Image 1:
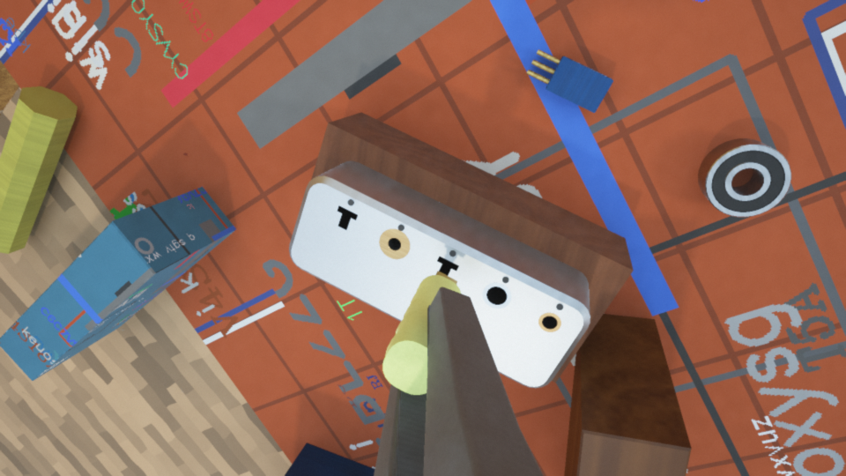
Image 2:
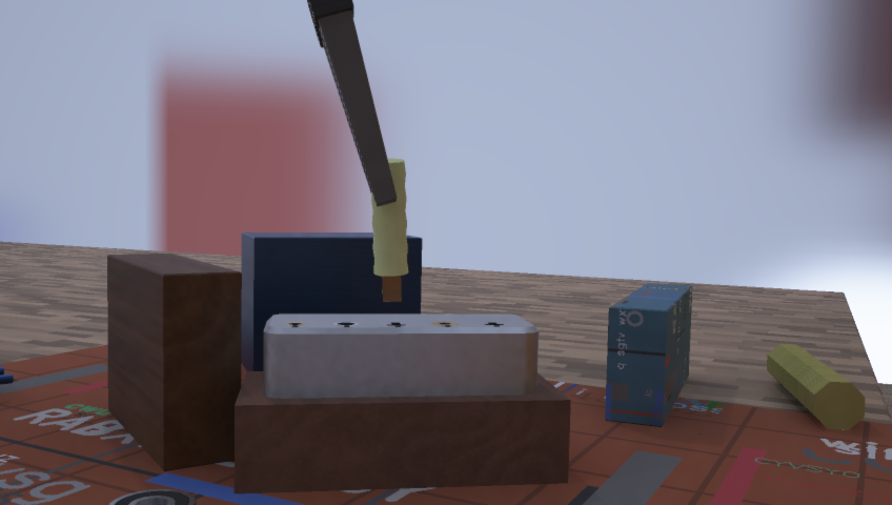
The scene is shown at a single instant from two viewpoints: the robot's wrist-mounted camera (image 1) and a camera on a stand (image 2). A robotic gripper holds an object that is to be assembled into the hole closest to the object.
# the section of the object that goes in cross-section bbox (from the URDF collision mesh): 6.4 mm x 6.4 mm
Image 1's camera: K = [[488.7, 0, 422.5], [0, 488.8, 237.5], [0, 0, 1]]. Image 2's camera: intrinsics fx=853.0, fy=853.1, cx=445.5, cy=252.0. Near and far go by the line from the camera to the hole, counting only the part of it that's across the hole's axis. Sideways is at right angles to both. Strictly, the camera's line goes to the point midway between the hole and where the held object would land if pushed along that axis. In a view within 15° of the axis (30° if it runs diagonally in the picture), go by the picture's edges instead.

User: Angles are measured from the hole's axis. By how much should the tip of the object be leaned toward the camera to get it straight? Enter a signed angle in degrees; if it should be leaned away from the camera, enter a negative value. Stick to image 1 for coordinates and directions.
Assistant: 10°

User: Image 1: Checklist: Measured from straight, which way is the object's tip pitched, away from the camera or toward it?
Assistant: The tip is pitched 10° away from the camera.
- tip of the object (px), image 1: [442, 284]
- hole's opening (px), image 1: [445, 269]
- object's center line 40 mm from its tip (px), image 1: [419, 348]
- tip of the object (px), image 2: [391, 299]
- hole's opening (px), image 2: [396, 323]
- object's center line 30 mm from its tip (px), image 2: [389, 214]
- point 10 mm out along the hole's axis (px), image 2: [396, 295]
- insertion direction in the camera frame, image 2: [-0.02, 1.00, 0.07]
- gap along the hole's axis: 9 mm
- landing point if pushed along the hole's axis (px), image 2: [391, 323]
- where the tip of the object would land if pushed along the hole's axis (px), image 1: [449, 272]
